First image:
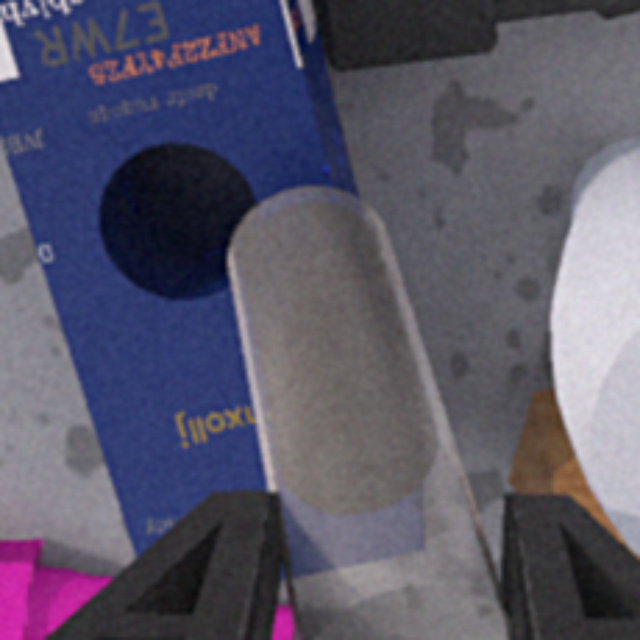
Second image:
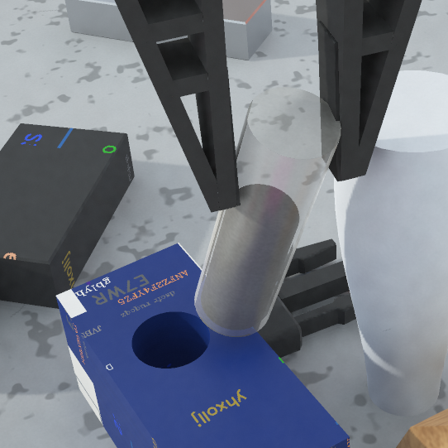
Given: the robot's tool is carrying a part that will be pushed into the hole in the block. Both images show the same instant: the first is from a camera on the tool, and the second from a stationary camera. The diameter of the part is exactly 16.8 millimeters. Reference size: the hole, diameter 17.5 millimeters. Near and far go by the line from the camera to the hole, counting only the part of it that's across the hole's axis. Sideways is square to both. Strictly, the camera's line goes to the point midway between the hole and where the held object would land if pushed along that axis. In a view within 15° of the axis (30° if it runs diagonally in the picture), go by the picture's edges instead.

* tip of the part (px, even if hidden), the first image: [308, 252]
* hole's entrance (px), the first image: [179, 222]
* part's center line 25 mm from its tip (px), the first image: [344, 394]
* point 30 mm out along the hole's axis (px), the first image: [137, 303]
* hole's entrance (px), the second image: [170, 339]
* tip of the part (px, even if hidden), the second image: [231, 306]
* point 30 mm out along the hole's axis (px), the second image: [154, 235]
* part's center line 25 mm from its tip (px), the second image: [254, 239]
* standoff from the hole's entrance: 7 mm
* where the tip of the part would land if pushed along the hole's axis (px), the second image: [233, 327]
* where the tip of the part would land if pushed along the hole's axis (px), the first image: [311, 236]

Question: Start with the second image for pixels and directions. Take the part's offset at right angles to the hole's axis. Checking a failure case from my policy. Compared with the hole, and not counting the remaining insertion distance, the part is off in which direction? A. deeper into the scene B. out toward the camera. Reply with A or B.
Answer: A

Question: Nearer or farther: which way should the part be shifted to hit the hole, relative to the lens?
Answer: Nearer

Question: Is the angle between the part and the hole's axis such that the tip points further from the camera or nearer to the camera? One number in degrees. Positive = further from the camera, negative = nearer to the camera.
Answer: 15

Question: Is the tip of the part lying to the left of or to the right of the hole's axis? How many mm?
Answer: 14 mm right
